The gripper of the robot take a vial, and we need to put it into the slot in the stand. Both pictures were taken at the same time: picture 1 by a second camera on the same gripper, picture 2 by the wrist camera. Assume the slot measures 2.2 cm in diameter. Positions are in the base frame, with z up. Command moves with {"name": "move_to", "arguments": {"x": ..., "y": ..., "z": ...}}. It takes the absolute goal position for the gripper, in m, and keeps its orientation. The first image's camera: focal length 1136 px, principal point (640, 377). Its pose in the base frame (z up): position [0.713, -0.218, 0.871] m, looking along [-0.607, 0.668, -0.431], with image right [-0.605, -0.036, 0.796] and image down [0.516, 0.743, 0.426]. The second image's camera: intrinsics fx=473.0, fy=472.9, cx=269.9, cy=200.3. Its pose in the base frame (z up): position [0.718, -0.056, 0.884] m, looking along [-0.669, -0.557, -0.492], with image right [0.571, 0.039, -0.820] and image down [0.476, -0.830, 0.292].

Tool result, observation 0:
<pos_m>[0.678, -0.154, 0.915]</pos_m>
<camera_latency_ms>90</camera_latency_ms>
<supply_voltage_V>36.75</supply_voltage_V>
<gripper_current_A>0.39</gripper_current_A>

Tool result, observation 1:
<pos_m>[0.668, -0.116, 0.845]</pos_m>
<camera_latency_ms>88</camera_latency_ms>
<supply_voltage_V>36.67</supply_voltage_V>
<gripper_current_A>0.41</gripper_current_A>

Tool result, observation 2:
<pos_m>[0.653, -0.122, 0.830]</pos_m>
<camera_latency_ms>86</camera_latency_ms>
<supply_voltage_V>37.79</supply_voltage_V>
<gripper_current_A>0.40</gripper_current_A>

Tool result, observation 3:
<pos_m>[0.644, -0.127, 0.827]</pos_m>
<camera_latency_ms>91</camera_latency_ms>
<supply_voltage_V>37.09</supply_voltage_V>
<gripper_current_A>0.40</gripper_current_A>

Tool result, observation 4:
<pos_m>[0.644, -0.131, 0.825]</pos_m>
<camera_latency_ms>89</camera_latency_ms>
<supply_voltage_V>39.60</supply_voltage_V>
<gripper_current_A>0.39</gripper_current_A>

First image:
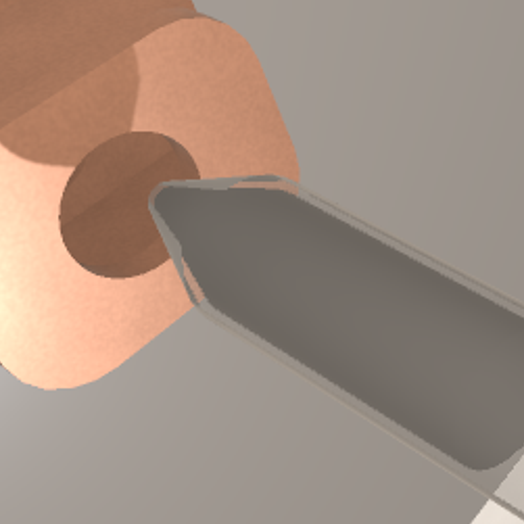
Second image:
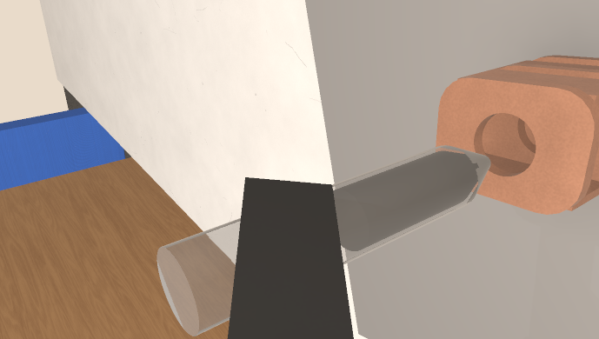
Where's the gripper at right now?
[0.644, -0.131, 0.825]

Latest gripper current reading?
0.39 A

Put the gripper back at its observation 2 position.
{"name": "move_to", "arguments": {"x": 0.653, "y": -0.122, "z": 0.830}}

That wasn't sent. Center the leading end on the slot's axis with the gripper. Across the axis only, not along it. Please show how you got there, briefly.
Now at [0.644, -0.131, 0.825]
Move by [0.000, 0.004, 0.000]
x: 0.644 + 0.000 = 0.644
y: -0.131 + 0.004 = -0.127
z: 0.825 + 0.000 = 0.825
=> {"name": "move_to", "arguments": {"x": 0.644, "y": -0.127, "z": 0.825}}
